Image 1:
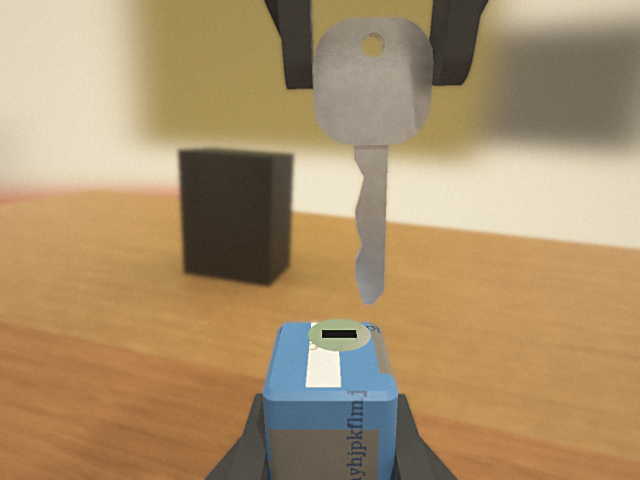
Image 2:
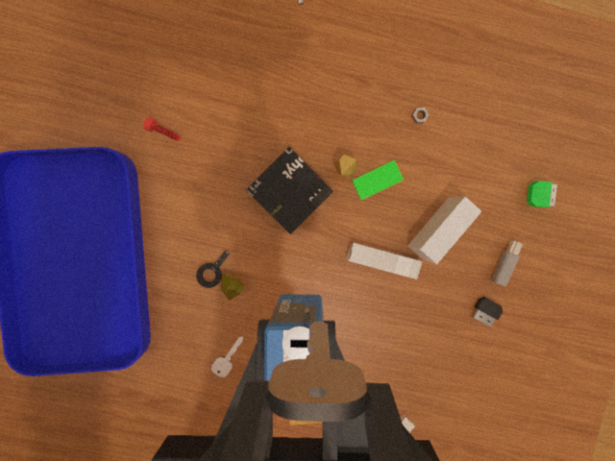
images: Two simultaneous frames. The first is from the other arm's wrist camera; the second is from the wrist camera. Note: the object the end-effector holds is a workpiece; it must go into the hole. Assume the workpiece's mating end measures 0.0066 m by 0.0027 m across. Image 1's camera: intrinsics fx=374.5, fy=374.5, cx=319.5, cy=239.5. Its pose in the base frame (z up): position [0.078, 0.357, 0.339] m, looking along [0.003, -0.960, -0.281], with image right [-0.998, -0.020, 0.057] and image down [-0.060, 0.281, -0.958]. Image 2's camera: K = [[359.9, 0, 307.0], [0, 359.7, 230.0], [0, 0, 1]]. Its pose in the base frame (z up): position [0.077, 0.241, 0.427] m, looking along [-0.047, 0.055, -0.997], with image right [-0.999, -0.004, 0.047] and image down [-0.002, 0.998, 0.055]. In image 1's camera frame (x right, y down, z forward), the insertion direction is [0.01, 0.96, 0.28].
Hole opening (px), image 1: (339, 334)
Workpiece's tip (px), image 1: (367, 301)
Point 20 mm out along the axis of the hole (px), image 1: (339, 238)
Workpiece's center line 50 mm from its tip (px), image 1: (372, 50)
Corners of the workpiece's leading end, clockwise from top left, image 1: (362, 298), (371, 298), (373, 304), (363, 304)
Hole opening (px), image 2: (299, 343)
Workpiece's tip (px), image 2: (317, 324)
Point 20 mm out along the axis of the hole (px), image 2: (296, 367)
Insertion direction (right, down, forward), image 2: [0.02, -0.05, 1.00]
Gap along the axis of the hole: 3.3 mm
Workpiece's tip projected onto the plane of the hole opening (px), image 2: (317, 322)
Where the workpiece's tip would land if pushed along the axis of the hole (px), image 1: (367, 315)
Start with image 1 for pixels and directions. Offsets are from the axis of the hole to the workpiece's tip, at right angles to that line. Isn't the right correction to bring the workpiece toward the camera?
Yes
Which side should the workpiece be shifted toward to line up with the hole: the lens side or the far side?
the lens side
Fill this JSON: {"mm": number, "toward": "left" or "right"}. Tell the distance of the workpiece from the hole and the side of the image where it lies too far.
{"mm": 5.9, "toward": "right"}
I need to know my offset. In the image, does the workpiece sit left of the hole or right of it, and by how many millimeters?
Right of it, 5.9 mm
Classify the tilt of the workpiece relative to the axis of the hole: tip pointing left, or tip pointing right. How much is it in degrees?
0 degrees
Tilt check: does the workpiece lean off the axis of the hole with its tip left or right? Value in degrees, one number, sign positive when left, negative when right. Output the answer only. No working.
0
